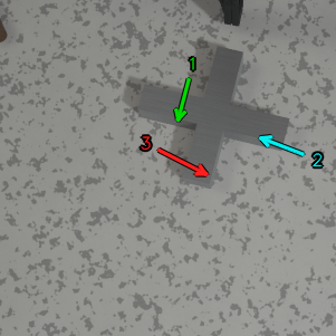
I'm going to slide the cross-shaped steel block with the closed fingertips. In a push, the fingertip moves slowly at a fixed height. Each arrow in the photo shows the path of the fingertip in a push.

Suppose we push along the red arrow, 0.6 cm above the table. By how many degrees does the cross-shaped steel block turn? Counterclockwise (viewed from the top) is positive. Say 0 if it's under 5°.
20
